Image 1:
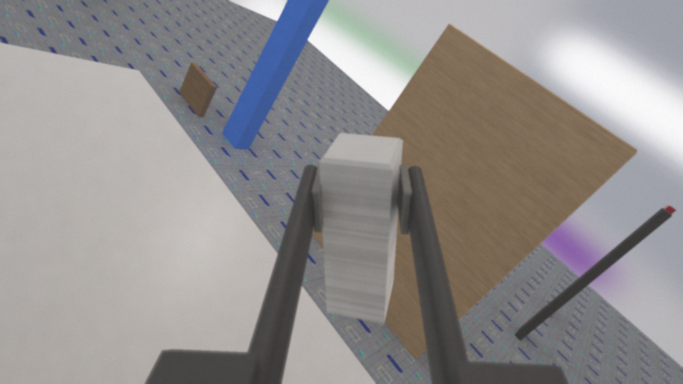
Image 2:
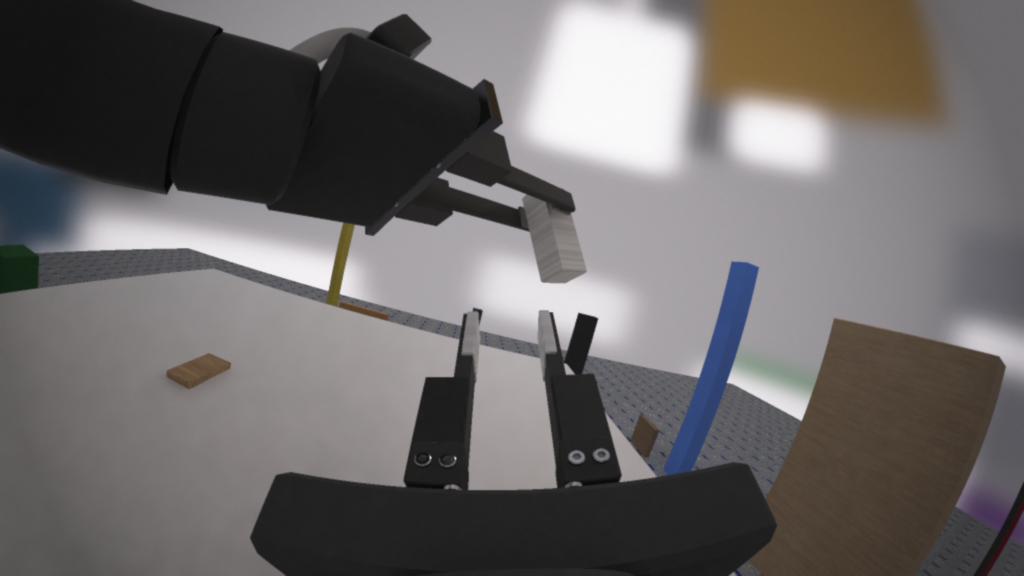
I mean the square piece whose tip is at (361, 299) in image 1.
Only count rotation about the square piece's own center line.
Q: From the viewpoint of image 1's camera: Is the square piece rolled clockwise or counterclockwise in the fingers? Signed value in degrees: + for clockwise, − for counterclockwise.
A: +12
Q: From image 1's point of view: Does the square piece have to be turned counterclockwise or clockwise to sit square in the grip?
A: Counterclockwise
